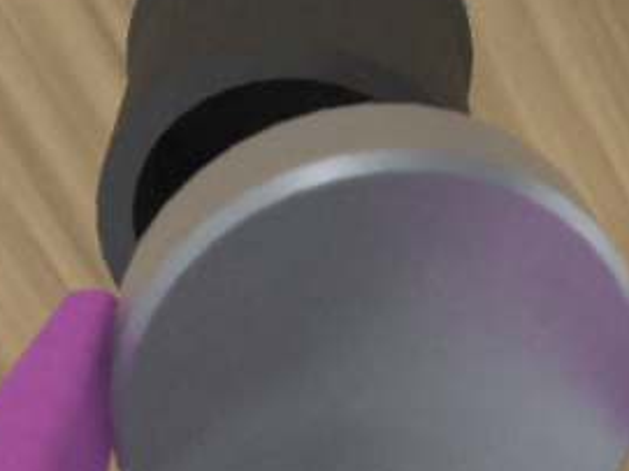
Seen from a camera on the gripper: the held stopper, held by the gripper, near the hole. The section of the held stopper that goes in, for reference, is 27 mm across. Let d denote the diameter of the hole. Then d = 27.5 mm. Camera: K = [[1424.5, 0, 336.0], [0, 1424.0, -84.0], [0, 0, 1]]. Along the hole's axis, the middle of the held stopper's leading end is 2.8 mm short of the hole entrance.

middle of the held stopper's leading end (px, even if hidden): [341, 229]
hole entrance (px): [291, 220]
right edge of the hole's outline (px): [449, 223]
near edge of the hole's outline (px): [293, 77]
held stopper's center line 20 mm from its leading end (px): [378, 368]
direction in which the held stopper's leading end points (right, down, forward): [-0.13, -0.29, 0.95]
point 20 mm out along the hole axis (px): [283, 368]
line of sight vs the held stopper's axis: 30°
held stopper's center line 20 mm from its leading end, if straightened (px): [342, 384]
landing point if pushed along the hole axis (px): [341, 212]

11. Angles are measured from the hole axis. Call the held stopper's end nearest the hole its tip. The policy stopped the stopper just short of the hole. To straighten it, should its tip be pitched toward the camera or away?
Its tip should be pitched toward the camera.

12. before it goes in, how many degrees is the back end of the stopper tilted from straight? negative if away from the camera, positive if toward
+4°

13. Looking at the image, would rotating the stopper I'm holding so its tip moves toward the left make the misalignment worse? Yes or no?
Yes

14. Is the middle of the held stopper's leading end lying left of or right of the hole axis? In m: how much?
right, 0.004 m

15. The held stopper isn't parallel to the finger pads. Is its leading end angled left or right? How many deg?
left, 7°

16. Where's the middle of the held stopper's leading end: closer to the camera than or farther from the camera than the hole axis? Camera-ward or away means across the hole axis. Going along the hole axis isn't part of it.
closer

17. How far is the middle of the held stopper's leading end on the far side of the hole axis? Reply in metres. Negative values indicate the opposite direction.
-0.001
